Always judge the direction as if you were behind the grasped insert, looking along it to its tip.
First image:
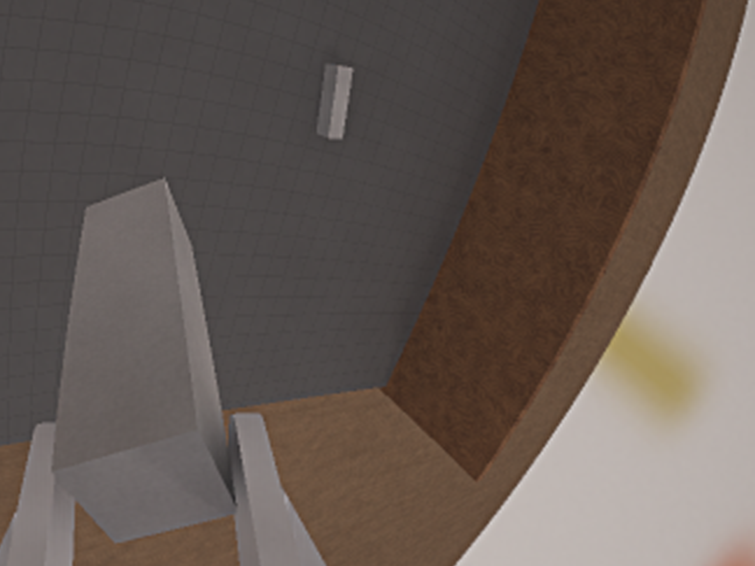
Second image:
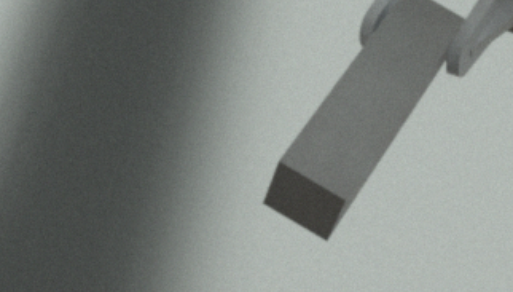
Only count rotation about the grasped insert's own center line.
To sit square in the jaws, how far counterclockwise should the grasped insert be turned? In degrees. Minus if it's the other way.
-19
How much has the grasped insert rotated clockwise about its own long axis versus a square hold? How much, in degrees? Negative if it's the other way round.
-19
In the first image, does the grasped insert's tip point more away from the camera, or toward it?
Away
